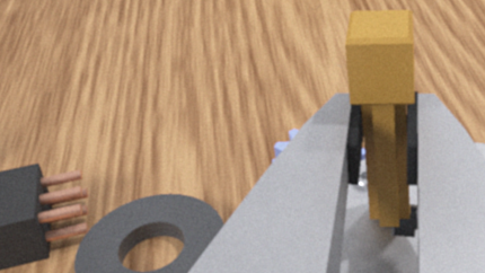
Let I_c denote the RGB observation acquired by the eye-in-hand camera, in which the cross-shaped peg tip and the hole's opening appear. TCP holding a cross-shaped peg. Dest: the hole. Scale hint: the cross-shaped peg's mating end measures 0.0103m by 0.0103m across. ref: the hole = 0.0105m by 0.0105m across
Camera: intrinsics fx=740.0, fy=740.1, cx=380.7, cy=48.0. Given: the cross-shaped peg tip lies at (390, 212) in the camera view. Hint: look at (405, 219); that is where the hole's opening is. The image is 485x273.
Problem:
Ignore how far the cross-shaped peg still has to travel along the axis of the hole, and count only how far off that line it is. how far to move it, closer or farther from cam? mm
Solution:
closer, 2.2 mm
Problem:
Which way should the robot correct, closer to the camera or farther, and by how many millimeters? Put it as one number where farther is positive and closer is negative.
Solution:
-2.2 mm
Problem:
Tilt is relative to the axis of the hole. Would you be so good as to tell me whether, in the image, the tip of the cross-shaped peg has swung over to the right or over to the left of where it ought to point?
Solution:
It has swung 2° over to the right.
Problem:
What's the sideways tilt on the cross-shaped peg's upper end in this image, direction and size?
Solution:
Left, 2°
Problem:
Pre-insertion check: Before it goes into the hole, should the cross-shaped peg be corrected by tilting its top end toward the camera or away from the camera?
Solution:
Its top end should be tilted 2° toward the camera.
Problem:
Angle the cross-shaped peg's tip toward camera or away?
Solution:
away
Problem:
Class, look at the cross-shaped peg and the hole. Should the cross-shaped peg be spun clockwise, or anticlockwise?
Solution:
clockwise
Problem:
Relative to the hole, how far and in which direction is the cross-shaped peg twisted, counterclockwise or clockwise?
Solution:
It's twisted 5° counterclockwise.
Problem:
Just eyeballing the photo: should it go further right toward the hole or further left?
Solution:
It should go further right.
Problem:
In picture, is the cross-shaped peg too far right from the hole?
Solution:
No
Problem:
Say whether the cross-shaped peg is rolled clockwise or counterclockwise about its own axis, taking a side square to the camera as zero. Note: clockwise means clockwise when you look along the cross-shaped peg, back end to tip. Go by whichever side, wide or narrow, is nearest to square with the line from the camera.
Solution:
clockwise
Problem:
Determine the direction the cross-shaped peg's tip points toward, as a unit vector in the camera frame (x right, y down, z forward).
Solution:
[0.05, 0.86, 0.51]
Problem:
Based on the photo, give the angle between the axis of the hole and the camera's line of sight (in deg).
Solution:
44°
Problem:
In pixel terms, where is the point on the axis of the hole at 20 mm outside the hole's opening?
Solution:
(405, 160)
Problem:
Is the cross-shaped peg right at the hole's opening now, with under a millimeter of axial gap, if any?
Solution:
yes
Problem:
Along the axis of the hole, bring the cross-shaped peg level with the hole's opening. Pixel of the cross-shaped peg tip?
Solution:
(390, 213)
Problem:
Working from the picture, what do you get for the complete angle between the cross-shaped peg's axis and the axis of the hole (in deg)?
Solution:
3°
